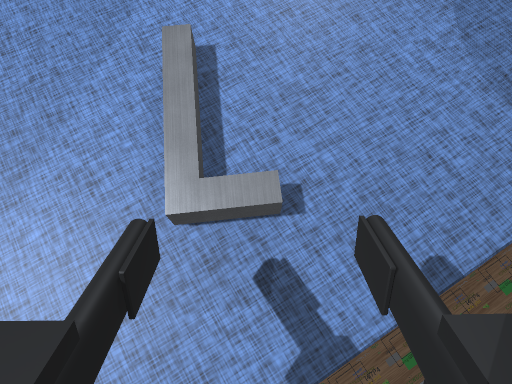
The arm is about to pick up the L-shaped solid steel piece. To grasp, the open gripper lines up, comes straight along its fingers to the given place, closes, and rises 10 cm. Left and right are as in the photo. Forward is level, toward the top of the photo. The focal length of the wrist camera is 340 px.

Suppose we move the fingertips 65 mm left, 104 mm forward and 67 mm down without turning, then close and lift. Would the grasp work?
Yes.

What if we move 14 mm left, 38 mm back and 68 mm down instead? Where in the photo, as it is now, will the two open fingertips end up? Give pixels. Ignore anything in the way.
(158, 328) and (307, 326)

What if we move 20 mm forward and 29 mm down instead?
(175, 214) and (338, 212)

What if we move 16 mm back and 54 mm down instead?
(180, 286) and (333, 284)

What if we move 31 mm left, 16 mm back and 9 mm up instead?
(70, 272) and (288, 269)

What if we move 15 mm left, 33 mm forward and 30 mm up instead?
(108, 140) and (330, 137)

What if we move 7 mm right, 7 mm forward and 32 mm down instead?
(188, 239) and (351, 236)

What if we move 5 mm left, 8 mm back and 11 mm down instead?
(151, 260) and (340, 257)

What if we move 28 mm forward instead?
(163, 180) and (349, 177)
